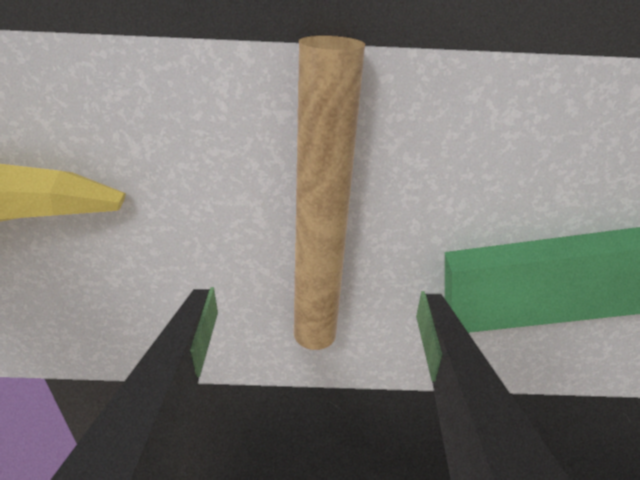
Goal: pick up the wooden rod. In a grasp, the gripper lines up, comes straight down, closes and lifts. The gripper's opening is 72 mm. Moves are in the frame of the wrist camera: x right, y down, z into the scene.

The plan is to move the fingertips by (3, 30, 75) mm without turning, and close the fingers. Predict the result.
It's held firmly, and lifts cleanly.

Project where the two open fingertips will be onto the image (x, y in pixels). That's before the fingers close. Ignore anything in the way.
(255, 336) and (391, 339)

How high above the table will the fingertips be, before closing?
13 mm
